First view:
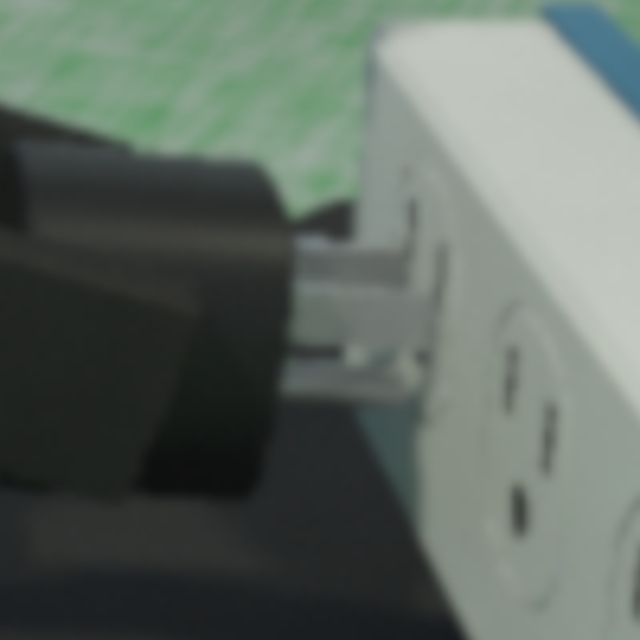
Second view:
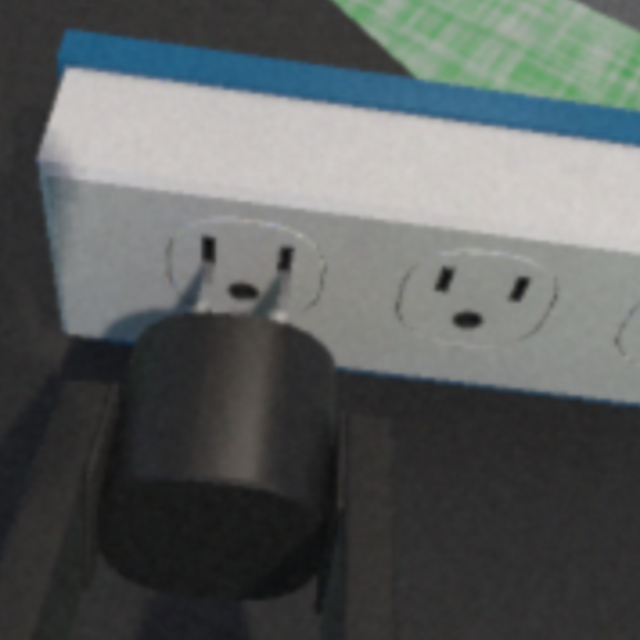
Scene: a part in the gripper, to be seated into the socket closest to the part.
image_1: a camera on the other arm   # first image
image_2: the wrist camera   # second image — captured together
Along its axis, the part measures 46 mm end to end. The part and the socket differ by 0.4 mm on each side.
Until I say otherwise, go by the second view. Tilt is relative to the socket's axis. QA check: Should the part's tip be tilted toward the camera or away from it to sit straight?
The tip should be tilted 6° toward the camera.
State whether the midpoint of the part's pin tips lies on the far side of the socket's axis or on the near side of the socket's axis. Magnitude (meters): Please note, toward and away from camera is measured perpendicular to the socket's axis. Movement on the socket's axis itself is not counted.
Far side, 0.0057 m
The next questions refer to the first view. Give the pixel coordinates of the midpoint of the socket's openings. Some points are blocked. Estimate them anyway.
(422, 291)
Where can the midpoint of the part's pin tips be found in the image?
(410, 340)
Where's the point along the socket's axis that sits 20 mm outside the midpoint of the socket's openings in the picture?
(244, 296)
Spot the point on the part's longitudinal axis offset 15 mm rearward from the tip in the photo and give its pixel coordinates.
(280, 332)
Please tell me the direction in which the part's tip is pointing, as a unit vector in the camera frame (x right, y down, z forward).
[0.98, 0.07, 0.17]
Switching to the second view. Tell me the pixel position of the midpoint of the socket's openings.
(245, 272)
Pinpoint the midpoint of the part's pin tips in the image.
(245, 296)
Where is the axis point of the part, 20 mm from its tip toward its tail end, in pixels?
(232, 392)
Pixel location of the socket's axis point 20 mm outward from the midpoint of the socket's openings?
(230, 375)
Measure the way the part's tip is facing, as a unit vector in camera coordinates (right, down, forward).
[0.04, -0.73, 0.68]
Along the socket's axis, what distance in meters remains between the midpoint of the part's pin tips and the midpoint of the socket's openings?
0.0010 m
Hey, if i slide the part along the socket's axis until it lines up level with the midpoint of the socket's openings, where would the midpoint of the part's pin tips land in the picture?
(246, 291)
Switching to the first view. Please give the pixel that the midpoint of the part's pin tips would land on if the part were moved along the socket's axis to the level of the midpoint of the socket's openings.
(419, 340)
